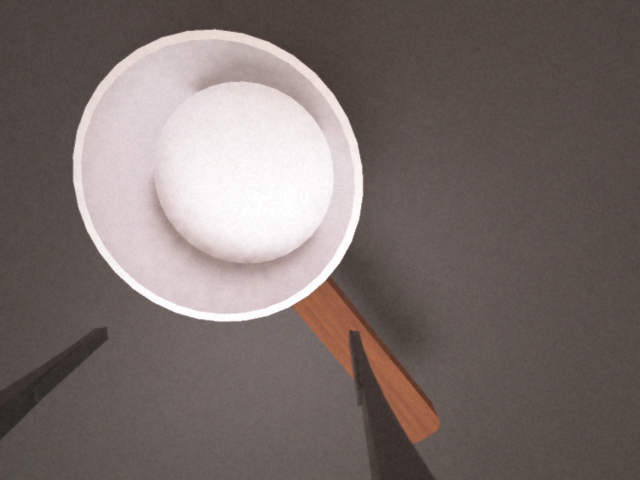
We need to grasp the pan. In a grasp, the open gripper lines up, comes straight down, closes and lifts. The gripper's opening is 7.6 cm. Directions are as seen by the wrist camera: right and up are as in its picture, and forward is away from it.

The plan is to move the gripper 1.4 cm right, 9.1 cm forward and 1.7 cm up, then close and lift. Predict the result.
It swings in the fingers, since they grip too far from its center of mass.

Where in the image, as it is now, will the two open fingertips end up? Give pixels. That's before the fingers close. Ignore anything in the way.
(222, 262) and (361, 264)

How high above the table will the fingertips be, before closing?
3.5 cm
